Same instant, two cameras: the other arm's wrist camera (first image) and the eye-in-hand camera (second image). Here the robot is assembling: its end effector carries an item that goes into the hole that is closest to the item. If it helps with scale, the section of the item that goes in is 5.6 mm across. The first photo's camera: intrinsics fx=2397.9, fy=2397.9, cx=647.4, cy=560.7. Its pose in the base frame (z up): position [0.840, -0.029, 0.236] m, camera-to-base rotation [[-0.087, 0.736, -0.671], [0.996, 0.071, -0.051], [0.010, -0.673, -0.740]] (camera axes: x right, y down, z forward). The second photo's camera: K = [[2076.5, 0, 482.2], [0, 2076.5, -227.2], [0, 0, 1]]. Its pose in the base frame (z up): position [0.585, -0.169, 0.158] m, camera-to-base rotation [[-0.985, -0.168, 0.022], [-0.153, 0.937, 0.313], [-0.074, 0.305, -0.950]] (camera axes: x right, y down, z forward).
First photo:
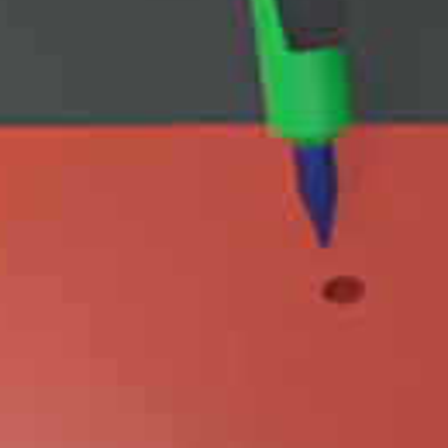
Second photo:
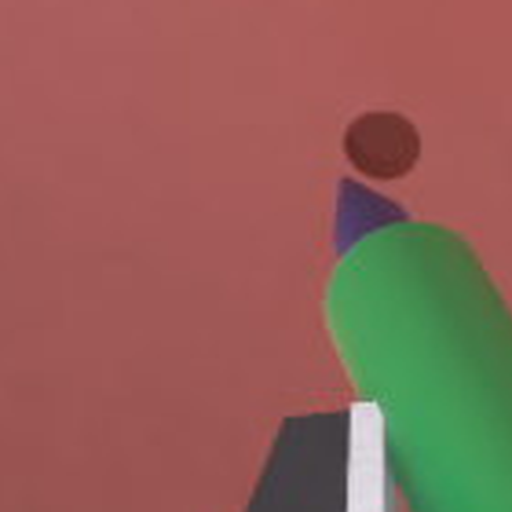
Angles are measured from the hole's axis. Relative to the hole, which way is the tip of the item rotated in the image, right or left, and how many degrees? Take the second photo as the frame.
Left, 19.6 degrees
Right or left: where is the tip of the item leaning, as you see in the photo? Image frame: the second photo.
left
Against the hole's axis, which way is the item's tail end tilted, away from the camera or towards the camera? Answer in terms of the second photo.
Towards
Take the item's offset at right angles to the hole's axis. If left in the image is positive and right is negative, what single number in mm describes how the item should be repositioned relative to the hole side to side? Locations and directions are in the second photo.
-2 mm
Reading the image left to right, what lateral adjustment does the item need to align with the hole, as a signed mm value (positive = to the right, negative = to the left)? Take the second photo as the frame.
+2 mm
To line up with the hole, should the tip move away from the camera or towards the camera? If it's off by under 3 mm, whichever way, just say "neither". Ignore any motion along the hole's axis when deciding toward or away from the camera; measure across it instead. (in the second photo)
neither
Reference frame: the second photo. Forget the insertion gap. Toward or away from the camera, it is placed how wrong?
Too much toward the camera
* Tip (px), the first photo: (325, 249)
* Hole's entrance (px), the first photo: (344, 290)
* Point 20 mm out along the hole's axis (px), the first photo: (331, 176)
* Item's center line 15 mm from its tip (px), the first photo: (312, 142)
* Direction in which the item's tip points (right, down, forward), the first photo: [0.06, 0.89, 0.45]
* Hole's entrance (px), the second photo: (382, 145)
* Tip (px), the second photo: (344, 181)
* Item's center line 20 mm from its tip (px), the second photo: (414, 315)
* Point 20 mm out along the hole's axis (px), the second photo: (347, 284)
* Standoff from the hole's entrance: 9 mm
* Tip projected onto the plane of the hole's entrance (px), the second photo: (360, 124)
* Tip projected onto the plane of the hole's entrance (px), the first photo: (331, 298)
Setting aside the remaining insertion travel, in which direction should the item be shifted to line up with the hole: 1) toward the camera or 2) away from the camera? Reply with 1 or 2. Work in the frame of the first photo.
2
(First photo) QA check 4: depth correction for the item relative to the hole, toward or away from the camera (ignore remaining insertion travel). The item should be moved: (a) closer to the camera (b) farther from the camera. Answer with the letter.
b
